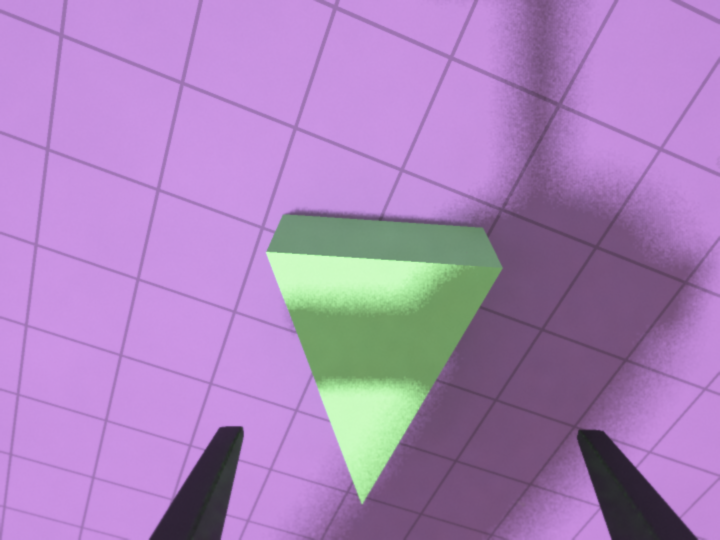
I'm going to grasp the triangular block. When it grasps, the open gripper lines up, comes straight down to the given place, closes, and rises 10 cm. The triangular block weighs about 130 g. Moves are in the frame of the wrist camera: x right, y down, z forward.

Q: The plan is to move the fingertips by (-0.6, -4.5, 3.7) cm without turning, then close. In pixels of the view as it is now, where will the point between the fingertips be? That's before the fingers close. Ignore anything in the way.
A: (382, 275)

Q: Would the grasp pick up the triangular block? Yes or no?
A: Yes

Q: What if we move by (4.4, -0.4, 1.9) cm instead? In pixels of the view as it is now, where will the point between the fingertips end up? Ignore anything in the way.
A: (539, 401)
